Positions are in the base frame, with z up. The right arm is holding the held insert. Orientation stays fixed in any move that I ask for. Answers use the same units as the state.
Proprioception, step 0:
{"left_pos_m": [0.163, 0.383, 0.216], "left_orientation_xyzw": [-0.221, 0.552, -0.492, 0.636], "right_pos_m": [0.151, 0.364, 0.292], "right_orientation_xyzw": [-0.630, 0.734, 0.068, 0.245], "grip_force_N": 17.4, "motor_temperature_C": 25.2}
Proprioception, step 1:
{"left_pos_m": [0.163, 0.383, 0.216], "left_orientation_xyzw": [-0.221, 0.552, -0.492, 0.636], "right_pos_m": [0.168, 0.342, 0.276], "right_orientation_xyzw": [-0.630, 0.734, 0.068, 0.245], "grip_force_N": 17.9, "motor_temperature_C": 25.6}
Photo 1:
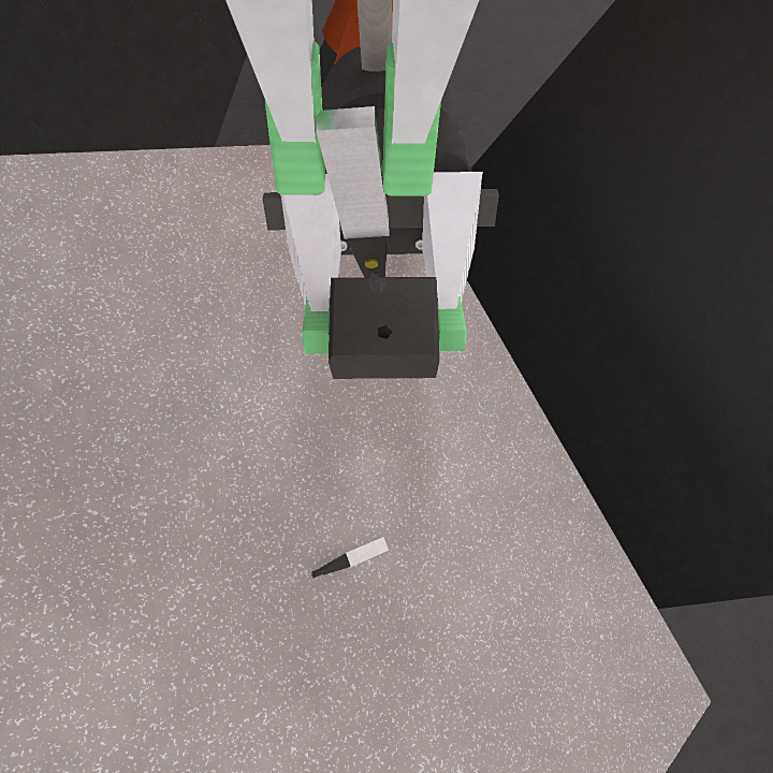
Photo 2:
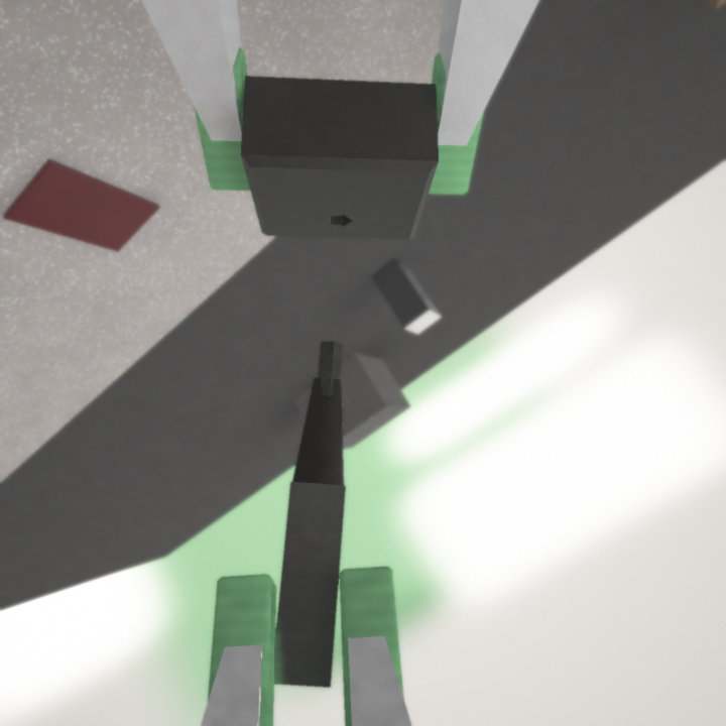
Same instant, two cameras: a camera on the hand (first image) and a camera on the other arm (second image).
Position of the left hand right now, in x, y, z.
[0.163, 0.383, 0.216]
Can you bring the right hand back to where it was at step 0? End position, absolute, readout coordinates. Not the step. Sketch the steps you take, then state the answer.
Now at [0.168, 0.342, 0.276]
Move by [-0.017, 0.022, 0.016]
x: 0.168 - 0.017 = 0.151
y: 0.342 + 0.022 = 0.364
z: 0.276 + 0.016 = 0.292
=> [0.151, 0.364, 0.292]
